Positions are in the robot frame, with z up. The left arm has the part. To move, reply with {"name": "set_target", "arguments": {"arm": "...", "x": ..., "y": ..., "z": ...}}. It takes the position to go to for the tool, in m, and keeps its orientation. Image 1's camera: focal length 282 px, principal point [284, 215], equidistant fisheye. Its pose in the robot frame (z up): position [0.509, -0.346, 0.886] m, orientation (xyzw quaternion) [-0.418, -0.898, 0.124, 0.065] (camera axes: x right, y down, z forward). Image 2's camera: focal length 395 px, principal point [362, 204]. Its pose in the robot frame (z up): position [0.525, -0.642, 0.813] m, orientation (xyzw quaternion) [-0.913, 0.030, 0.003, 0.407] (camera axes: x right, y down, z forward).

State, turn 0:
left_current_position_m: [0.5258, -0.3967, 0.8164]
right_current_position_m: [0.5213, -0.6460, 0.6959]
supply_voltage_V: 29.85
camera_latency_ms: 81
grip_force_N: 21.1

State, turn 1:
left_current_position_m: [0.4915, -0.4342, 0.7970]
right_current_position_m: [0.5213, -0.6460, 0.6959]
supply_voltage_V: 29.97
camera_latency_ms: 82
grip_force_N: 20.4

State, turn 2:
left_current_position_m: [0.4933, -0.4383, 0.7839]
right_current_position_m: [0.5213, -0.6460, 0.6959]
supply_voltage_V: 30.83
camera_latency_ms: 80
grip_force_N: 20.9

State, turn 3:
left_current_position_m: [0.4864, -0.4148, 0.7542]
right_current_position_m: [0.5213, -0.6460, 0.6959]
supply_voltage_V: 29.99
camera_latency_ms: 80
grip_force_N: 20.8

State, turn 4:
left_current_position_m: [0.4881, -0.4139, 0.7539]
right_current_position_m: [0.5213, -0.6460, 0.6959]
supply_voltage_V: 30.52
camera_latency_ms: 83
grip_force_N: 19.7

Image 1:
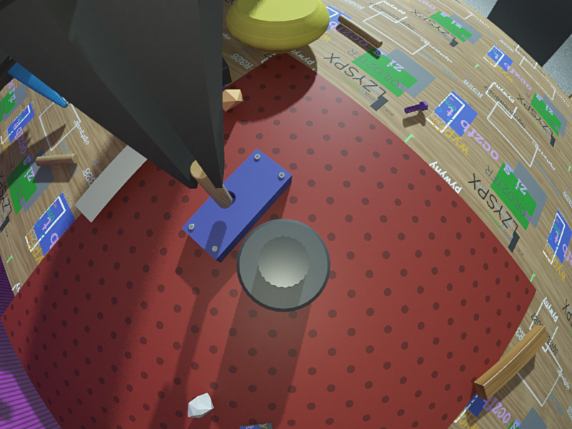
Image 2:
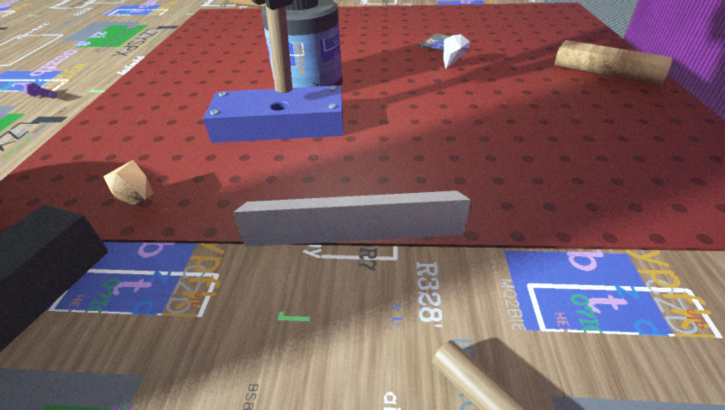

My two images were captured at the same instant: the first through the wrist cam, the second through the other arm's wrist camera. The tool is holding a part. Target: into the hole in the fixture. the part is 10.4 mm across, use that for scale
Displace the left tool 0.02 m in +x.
{"name": "set_target", "arguments": {"arm": "left", "x": 0.5081, "y": -0.4139, "z": 0.7539}}
